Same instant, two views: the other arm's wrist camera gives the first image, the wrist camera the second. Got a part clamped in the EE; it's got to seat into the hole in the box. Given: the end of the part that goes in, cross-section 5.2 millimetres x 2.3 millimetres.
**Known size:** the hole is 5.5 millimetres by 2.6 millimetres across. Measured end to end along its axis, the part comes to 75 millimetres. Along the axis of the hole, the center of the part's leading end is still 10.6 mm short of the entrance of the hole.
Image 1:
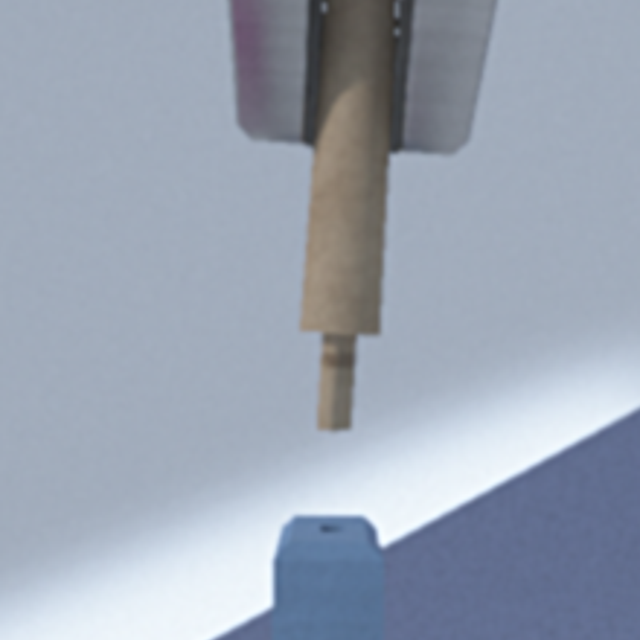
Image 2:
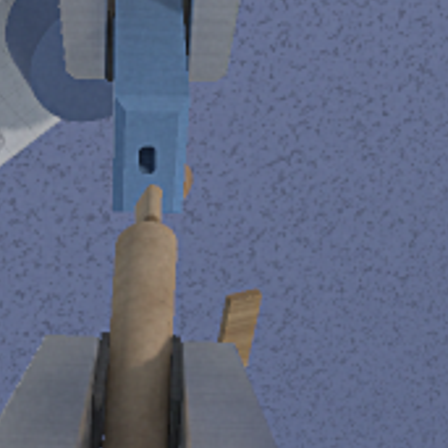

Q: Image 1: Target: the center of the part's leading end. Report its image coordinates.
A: [333, 429]
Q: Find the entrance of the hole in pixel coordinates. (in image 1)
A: [332, 528]
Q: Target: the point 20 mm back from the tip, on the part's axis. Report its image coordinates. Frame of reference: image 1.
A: [346, 233]
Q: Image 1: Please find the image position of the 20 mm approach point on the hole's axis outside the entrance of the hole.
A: [333, 338]
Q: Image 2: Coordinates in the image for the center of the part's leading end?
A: [148, 197]
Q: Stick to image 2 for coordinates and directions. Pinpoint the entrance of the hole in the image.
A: [147, 160]
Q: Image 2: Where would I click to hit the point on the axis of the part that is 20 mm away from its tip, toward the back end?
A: [142, 301]
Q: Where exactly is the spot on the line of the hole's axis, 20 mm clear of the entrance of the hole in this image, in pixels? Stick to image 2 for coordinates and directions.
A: [150, 254]
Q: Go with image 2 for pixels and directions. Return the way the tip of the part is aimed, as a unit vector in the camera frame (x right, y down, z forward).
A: [0.00, -0.61, 0.79]
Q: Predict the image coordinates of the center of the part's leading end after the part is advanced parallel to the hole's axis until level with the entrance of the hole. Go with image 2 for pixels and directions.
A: [147, 149]
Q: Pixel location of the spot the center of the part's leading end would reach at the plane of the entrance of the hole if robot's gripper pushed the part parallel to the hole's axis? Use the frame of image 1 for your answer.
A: [333, 531]
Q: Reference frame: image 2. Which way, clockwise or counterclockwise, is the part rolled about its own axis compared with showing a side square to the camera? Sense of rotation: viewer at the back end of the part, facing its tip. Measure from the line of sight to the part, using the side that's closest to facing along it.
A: Clockwise
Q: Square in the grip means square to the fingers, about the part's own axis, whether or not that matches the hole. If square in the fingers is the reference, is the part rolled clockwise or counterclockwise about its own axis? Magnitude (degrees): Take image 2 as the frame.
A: 24° clockwise
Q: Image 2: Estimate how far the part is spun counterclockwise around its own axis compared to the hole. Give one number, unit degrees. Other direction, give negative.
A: -24
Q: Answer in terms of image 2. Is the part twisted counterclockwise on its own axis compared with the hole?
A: No
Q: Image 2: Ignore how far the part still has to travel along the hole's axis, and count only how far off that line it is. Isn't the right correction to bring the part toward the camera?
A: No
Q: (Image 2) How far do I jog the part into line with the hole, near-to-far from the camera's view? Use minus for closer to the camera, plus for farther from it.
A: +2 mm
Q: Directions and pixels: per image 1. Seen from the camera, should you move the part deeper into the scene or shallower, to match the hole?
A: Deeper
